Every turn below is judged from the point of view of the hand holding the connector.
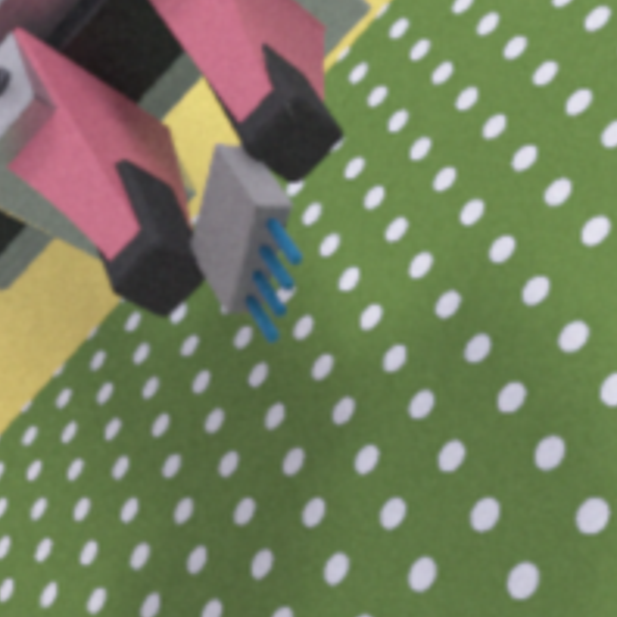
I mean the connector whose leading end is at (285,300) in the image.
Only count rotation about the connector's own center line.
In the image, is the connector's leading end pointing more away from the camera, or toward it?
Toward
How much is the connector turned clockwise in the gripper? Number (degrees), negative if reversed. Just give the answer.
30
